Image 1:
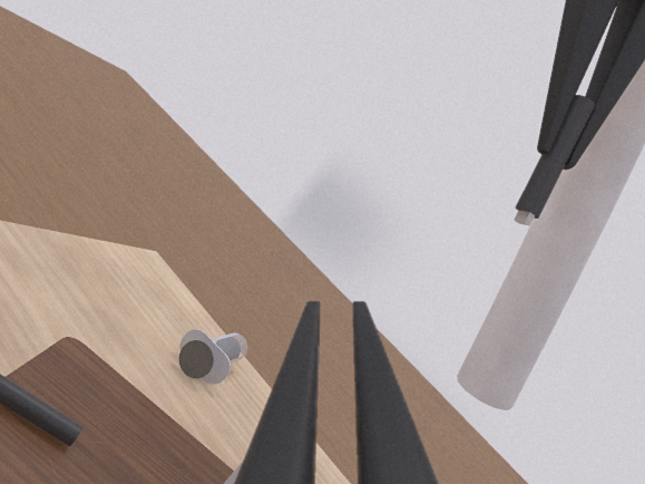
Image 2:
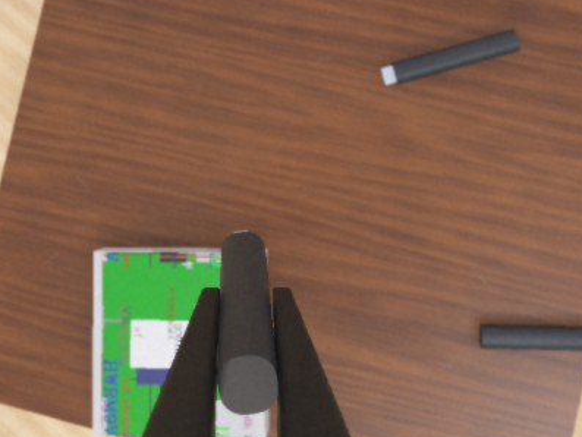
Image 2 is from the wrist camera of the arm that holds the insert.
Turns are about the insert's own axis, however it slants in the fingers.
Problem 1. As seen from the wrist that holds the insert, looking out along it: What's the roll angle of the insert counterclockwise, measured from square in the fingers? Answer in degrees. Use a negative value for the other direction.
9
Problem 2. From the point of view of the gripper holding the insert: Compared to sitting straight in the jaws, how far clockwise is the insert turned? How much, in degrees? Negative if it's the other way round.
-9
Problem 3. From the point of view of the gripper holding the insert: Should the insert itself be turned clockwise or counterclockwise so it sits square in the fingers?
clockwise
